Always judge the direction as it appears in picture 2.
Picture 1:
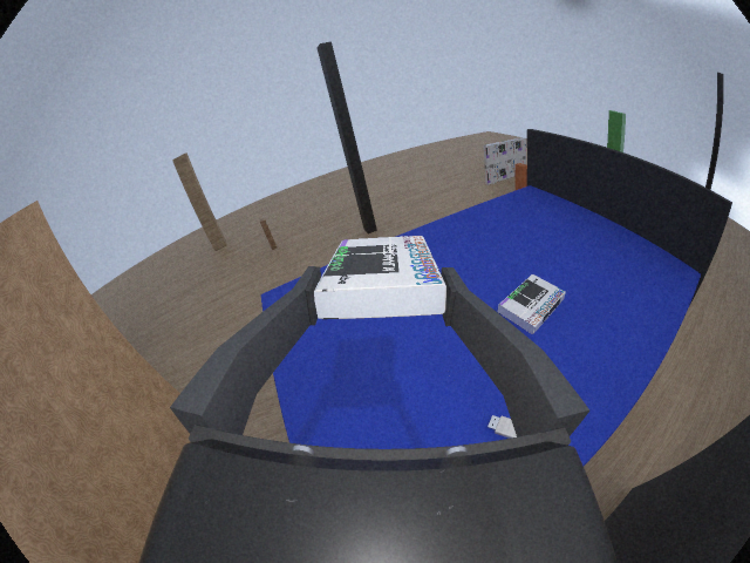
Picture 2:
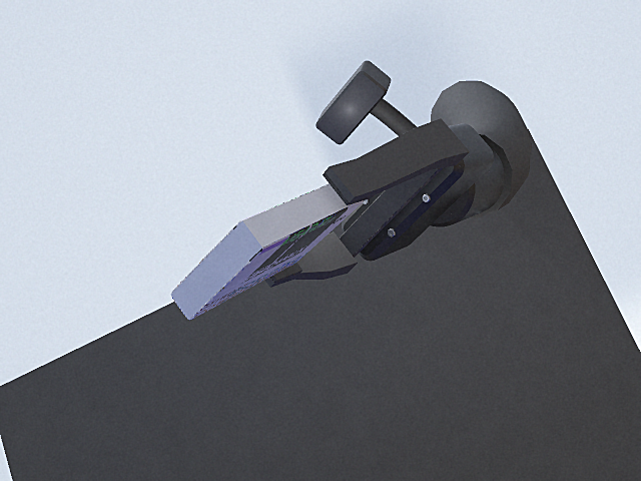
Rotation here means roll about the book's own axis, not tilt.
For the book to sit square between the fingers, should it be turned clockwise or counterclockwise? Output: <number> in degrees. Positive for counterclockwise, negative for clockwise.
4
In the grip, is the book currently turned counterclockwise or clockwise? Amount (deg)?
Clockwise, 4 deg
